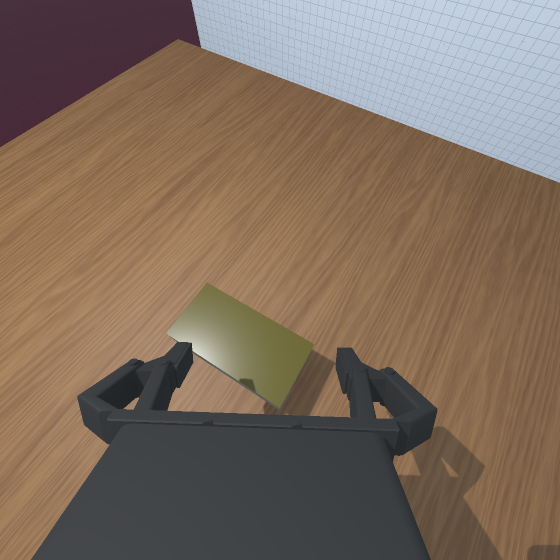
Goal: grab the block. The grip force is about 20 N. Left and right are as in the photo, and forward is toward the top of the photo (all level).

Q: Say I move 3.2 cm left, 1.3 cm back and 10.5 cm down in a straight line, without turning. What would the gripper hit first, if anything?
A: The block
